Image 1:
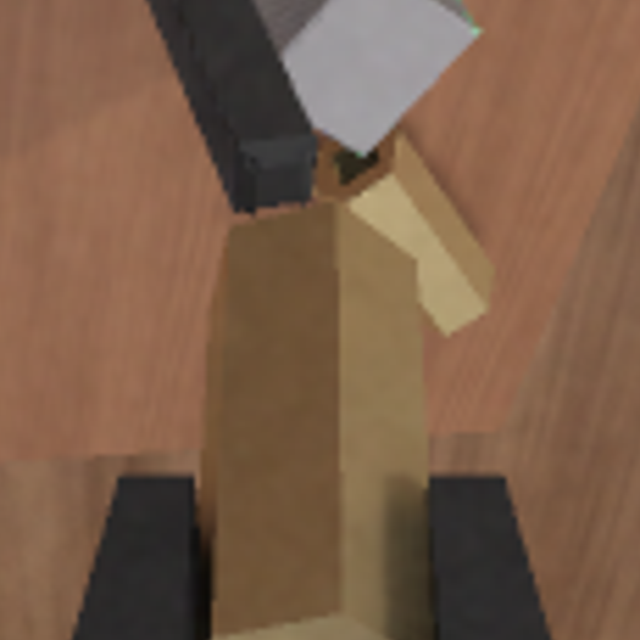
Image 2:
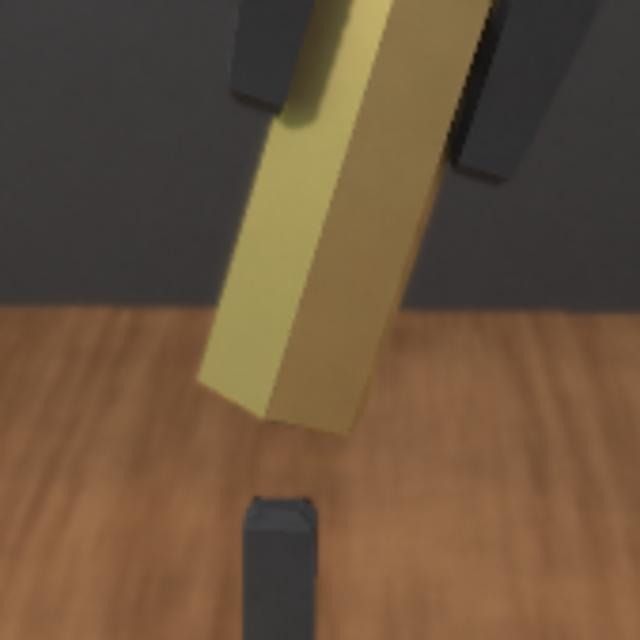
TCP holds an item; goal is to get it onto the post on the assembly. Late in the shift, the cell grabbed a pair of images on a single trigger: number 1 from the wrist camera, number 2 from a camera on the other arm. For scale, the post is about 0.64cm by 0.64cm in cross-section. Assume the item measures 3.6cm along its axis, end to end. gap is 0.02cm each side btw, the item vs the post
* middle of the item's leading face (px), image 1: (311, 282)
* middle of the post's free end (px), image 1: (279, 185)
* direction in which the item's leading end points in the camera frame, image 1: [0.00, -0.78, 0.63]
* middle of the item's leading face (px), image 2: (280, 400)
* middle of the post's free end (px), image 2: (280, 503)
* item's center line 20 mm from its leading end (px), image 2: (353, 168)
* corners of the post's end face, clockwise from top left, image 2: (252, 494), (311, 495), (308, 513), (248, 512)
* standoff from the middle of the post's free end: 8.5 mm
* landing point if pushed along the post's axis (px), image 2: (280, 497)
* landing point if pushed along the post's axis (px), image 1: (278, 206)

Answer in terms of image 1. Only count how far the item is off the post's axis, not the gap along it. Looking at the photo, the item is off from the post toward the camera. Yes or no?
No

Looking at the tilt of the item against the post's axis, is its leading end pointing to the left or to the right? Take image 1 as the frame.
right

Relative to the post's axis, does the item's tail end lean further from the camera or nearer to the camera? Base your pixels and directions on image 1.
nearer

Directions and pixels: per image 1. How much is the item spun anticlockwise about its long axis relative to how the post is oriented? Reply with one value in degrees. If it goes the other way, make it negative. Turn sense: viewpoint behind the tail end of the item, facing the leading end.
+21

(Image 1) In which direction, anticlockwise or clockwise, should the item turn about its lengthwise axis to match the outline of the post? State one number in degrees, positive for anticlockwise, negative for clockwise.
-21

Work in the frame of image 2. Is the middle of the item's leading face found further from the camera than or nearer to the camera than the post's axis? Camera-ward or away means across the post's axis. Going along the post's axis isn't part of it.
further

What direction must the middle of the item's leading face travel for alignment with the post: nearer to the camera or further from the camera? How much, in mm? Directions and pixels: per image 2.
nearer, 1.9 mm
